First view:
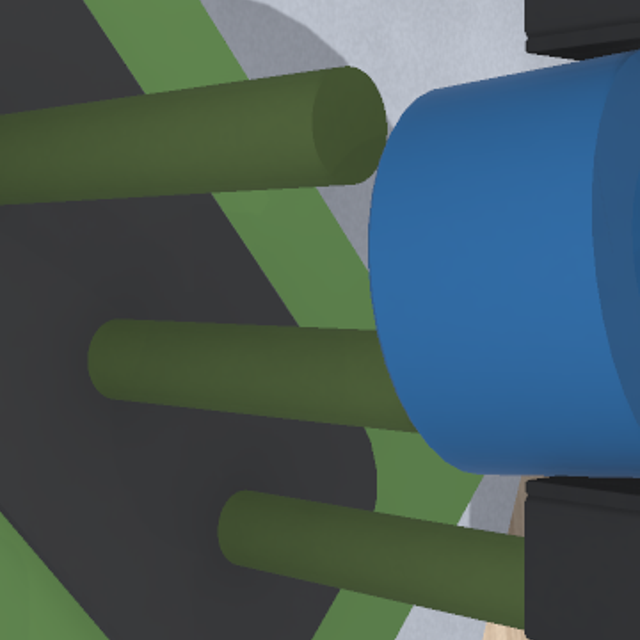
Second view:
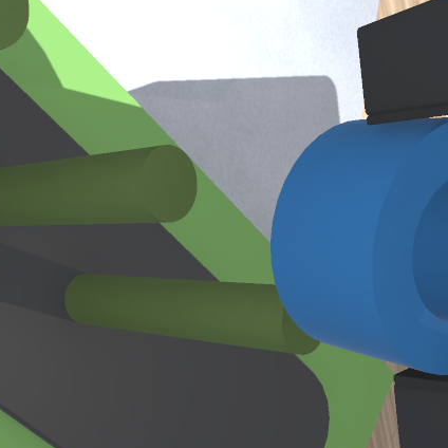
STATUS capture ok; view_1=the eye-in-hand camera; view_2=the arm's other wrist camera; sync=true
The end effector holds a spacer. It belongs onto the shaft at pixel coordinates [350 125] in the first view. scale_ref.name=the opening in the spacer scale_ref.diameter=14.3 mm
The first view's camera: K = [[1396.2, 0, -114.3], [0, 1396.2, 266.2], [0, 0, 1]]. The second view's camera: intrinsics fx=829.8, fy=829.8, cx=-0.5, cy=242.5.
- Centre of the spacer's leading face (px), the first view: [466, 279]
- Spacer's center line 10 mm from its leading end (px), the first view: [632, 265]
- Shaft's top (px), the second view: [304, 320]
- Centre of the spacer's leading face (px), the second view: [354, 234]
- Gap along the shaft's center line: 8.3 mm
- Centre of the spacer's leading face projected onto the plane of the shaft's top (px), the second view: [291, 234]
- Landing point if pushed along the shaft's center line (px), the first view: [356, 278]
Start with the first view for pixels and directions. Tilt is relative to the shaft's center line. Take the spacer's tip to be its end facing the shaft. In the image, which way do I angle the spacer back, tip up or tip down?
Tip up
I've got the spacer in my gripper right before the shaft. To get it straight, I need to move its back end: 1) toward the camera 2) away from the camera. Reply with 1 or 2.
1
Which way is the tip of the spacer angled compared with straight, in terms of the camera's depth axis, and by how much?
Toward the camera, 7.4°
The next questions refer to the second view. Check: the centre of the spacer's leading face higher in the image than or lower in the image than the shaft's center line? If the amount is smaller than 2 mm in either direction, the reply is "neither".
Higher
